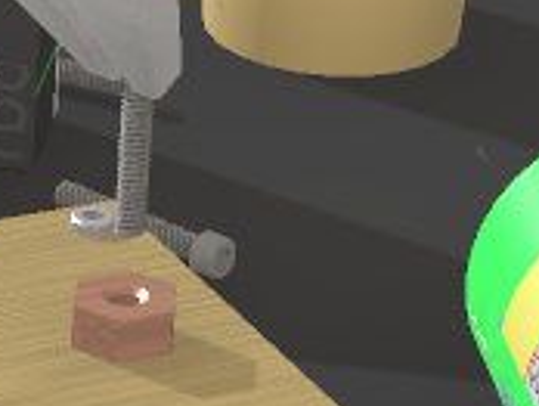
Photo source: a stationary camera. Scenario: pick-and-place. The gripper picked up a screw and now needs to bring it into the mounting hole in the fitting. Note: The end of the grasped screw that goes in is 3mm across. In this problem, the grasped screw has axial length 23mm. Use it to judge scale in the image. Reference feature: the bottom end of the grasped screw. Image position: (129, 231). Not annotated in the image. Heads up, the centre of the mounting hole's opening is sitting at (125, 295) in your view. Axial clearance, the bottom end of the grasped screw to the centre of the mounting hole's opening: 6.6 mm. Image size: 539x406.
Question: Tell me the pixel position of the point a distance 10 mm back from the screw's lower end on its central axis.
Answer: (135, 133)

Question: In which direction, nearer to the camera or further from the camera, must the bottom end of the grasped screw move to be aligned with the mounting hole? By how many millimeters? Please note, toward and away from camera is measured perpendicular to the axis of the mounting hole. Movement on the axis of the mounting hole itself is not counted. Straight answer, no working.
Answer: 0 mm

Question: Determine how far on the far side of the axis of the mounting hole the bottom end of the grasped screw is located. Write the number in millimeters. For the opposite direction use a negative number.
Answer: 0

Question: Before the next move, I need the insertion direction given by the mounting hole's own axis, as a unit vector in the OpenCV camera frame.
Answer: [-0.01, 0.84, 0.54]

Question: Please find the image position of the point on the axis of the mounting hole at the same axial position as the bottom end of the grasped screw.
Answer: (129, 231)

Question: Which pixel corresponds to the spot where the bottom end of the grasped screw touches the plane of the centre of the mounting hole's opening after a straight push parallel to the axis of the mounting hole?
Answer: (125, 294)

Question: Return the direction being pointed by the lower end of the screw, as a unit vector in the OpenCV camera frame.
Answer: [-0.01, 0.84, 0.54]
